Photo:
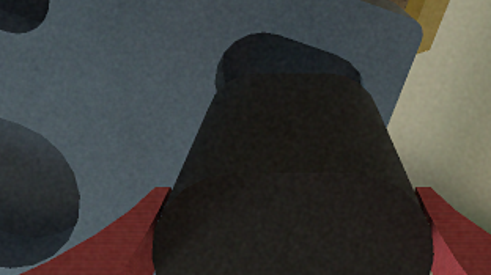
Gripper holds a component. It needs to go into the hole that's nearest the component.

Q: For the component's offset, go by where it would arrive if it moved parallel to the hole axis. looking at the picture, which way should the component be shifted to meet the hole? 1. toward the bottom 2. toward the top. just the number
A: 2
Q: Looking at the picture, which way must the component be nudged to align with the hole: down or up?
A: Up
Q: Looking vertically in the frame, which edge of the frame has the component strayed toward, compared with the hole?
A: The bottom edge
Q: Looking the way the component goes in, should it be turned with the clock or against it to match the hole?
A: With it
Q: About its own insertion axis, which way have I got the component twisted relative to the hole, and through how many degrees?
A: Counterclockwise, through 19 degrees.
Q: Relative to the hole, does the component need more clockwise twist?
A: Yes.
